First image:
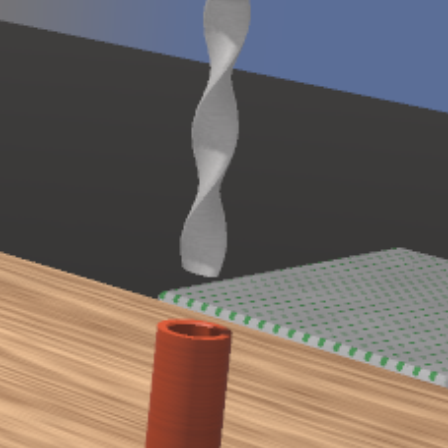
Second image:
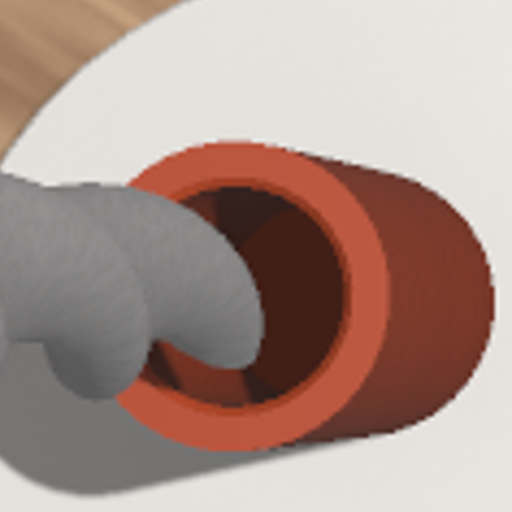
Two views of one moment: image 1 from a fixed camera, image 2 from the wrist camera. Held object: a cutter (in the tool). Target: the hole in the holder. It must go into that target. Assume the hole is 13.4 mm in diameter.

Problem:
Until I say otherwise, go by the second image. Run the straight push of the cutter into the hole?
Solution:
Yes. It's lined up and straight, so push it straight in.
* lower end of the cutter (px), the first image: (200, 271)
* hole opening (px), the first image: (194, 329)
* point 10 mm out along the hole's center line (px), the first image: (198, 290)
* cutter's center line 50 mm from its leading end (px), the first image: (220, 74)
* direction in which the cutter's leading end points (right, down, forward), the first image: [-0.08, 0.98, 0.15]
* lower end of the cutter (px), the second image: (179, 293)
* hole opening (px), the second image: (231, 296)
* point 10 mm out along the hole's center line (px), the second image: (196, 294)
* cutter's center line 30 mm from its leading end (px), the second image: (54, 291)
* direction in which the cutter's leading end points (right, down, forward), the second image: [0.39, -0.03, 0.92]
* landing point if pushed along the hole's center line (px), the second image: (231, 296)
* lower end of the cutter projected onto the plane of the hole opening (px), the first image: (194, 329)
